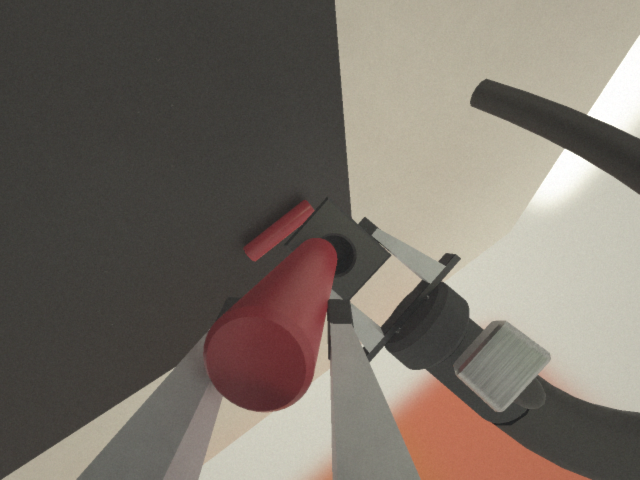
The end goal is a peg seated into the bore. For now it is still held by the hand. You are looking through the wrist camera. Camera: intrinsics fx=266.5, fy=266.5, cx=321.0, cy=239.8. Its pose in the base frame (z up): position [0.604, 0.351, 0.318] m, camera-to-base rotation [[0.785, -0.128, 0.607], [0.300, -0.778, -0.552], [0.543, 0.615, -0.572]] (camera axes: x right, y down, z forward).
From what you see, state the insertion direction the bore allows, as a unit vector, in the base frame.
[0.60, -0.49, -0.63]

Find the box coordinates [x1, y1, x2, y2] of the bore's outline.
[314, 235, 354, 275]

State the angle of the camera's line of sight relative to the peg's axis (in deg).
14

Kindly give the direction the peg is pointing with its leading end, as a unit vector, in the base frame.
[0.70, -0.40, -0.60]

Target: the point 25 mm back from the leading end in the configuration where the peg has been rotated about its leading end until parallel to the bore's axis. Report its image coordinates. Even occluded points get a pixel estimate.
[316, 263]

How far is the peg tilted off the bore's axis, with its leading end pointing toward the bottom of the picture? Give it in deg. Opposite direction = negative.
-4

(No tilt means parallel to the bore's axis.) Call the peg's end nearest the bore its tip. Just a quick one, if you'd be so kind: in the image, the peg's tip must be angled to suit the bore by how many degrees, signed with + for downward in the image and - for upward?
+4°

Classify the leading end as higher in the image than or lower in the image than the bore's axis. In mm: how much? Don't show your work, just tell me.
0.0 mm

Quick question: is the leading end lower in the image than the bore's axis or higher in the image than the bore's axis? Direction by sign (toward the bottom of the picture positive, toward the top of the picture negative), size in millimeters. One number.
0.0

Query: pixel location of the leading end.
[316, 257]

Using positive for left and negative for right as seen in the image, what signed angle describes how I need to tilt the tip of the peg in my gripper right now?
7°

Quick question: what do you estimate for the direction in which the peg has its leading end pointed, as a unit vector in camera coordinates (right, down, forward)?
[0.10, -0.15, 0.98]

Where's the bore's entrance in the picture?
[334, 255]

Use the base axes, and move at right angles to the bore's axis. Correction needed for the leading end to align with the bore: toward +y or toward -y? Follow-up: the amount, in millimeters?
4.0 mm +y

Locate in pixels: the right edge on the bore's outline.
[354, 255]

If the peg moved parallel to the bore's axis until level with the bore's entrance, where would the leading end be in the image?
[316, 255]

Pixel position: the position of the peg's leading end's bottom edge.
[316, 275]

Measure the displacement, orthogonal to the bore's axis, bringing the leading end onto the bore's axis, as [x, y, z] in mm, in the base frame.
[10.7, 4.0, 7.2]

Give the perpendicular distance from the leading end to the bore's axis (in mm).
13.5
